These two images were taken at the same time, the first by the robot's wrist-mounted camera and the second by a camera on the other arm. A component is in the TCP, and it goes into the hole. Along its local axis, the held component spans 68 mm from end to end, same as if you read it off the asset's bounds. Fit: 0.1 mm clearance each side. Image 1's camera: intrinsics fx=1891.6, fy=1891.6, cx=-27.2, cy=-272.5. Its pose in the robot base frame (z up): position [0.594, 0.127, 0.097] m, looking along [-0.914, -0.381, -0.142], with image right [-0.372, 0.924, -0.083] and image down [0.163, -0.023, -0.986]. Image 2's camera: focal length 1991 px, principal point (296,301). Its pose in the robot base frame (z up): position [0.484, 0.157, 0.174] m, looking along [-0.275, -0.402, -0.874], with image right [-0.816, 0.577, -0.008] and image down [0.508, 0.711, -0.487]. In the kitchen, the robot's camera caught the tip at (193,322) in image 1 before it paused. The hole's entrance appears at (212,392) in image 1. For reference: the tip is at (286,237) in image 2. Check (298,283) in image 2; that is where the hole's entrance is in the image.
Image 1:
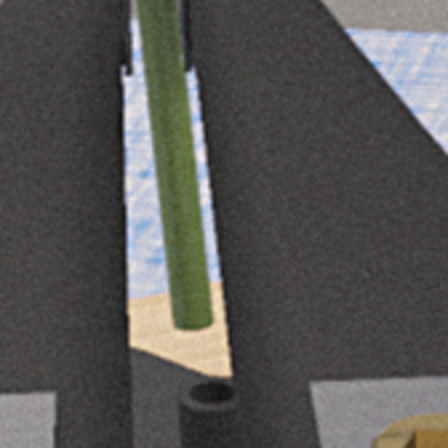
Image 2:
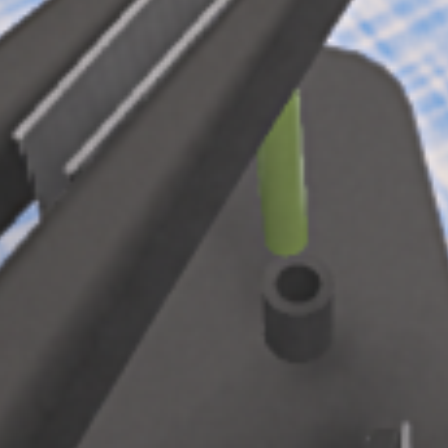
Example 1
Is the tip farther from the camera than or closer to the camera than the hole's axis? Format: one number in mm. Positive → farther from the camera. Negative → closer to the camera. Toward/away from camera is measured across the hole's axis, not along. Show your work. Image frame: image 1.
Image 1: tip at (193,322), hole at (212,392)
Image 2: tip at (286,237), hole at (298,283)
Let g be the gap along the axis, d the offset away from image 1's camera, and s the offset to the right in image 1
s ≈ -1.4 mm
In image 1 it looks 6.4 mm out along the axis: 0.88 g + 0.47 d = 6.4
In image 2 it looks -1.0 mm across the axis (right is positive): 0.62 d + 0.78 s = -1.0
Solving: g = 7.2 mm, d = 0.1 mm
Answer: 0.1
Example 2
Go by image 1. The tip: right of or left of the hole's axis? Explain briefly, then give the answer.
Tip at (193,322), hole at (212,392)
Gap along the axis ≈ 7.3 mm
Pushed straight in, it lands at (198,393)
Its miss has a component of 14.4 px left
Scale that way ≈ 10.45 px/mm
Offset = 14.4 / 10.45 = 1.4 mm
Answer: Left
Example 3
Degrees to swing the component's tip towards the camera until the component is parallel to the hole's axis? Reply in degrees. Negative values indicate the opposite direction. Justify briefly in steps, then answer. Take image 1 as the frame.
If it were straight, the component would be seen about 64° from end-on
It's seen about 64° from end-on
Its back end leans 64 - 64 = 0°
Answer: 0
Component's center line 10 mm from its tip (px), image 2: (281,178)
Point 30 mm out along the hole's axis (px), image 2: (295,108)
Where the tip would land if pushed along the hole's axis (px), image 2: (287,275)
